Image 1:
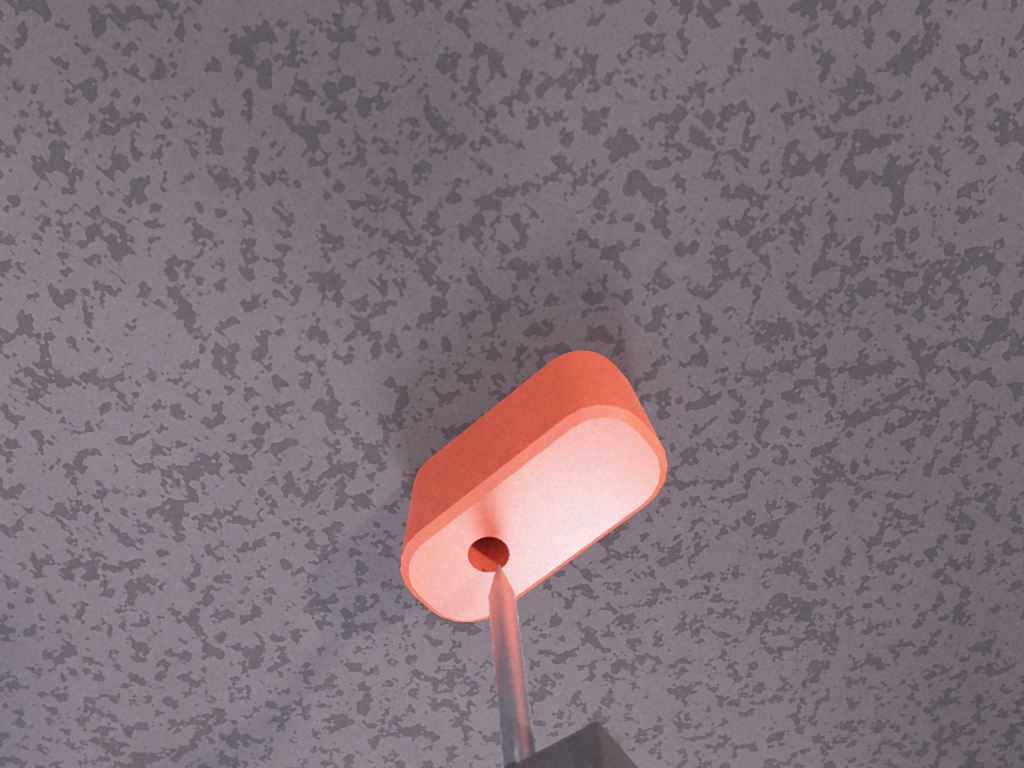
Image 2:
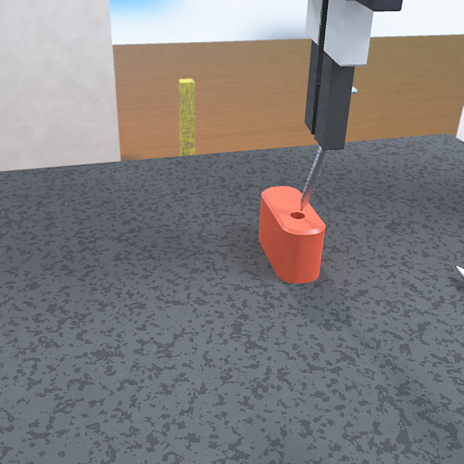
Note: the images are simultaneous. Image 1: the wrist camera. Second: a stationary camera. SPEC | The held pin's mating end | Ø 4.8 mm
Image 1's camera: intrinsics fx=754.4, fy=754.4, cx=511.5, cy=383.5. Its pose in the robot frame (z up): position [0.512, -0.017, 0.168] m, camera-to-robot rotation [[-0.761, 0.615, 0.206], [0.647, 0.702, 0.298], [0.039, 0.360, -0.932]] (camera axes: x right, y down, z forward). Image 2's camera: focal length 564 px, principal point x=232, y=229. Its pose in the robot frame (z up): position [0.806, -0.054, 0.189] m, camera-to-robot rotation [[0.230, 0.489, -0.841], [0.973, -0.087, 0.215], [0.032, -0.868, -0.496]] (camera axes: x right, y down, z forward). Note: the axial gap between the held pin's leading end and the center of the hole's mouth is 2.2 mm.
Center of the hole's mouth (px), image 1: x=488, y=554
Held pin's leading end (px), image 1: x=498, y=566
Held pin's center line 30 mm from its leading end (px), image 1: x=515, y=717
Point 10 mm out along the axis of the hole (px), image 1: x=489, y=588
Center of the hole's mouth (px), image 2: x=297, y=215
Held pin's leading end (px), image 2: x=301, y=211
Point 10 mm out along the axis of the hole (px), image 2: x=299, y=198
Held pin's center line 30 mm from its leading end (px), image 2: x=319, y=160
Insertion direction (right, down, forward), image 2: [-0.03, 0.87, 0.50]
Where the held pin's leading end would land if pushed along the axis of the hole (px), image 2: x=300, y=214
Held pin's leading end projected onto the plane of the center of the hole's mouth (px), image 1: x=498, y=559
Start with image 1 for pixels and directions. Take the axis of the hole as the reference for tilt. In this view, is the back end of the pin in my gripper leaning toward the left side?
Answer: No
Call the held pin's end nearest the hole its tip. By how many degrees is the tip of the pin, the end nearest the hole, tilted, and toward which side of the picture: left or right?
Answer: 3.2° to the left
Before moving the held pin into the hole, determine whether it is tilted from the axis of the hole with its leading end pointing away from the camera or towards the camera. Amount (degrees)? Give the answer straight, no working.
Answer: Towards, 12.0°
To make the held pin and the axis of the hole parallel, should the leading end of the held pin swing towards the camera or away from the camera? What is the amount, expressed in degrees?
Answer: Away, 12.0°
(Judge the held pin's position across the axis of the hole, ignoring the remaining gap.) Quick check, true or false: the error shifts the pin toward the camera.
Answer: False
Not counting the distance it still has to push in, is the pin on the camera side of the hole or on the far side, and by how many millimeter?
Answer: On the far side, 1.0 mm.
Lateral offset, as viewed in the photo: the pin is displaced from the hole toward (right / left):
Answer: Right
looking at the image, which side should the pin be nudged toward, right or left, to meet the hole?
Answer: left
